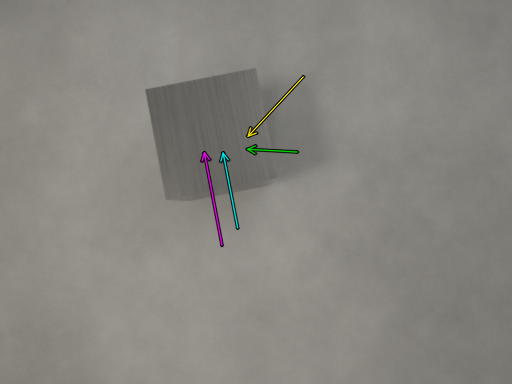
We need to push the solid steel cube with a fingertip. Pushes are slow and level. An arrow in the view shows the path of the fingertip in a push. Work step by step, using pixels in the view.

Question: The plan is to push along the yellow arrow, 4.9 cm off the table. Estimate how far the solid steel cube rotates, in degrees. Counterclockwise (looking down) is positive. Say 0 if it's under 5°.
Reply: Center of mass: [218, 144]
Path: [303, 76] to [248, 136]
Looking along the push, its line passes 1.3 cm left of the center of mass.
Pushing on the left turns it clockwise.
Answer: -18
